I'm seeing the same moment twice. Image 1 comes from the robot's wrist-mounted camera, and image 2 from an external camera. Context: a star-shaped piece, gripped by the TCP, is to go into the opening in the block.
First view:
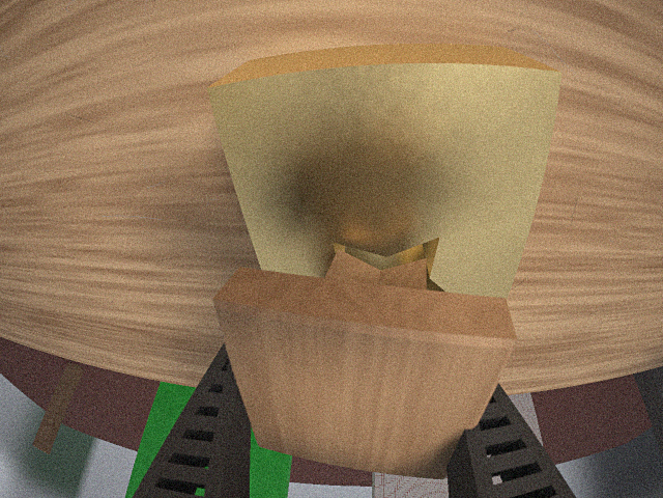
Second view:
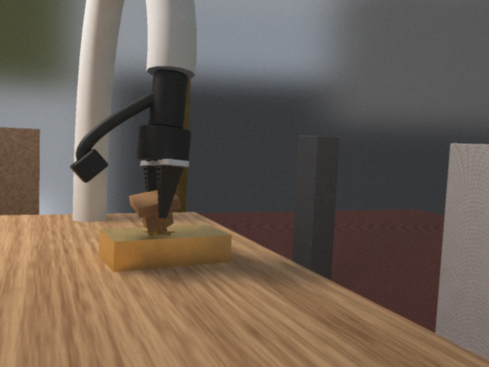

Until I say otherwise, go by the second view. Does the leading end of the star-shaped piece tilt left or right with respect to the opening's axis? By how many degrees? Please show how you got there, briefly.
Leading end at (158, 227)
30 mm back along its center line: (155, 204)
If it were straight, that would be at (159, 202)
The difference has a component of 4.2 px left
At about 0.87 px/mm, that's 4.2 / 0.87 = 4.8 mm
Its rear end leans asin(4.8 / 30) = 9° that way, so its leading end points right
So: 9 degrees right
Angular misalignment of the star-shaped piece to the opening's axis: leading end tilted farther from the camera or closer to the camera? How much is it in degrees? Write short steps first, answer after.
If it were straight, the star-shaped piece would be seen about 80° from end-on
It's seen about 67° from end-on
Its rear end leans 80 - 67 = 13° closer to the camera, so its leading end points farther from the camera
So: 13 degrees farther
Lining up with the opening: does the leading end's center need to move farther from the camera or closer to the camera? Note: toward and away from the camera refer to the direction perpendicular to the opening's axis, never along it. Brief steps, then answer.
The second view: leading end at (158, 227), opening at (160, 232)
The first view: leading end at (378, 300), opening at (386, 290)
Let g be the gap along the axis, d the offset away from the second view's camera, and s the offset to the right in the second view
s ≈ -2.0 mm
In the second view it looks 5.5 mm out along the axis: 0.98 g + 0.19 d = 5.5
In the first view it looks -2.4 mm across the axis (right is positive): 0.93 d - 0.37 s = -2.4
Solving: g = 6.3 mm, d = -3.4 mm
So: Farther
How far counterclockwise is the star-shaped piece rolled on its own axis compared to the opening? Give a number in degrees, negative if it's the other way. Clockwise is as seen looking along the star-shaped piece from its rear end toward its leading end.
-4
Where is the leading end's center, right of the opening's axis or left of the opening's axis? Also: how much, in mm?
2.0 mm left
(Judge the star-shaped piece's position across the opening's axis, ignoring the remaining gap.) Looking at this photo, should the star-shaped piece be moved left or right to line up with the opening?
It should be moved right.
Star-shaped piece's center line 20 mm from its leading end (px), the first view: (367, 351)
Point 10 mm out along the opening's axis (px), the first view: (388, 317)
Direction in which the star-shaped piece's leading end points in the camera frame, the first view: [0.24, -0.47, 0.85]
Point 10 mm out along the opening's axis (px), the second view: (160, 224)
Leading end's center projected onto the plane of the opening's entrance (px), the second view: (158, 233)
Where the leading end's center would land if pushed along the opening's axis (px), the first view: (378, 283)
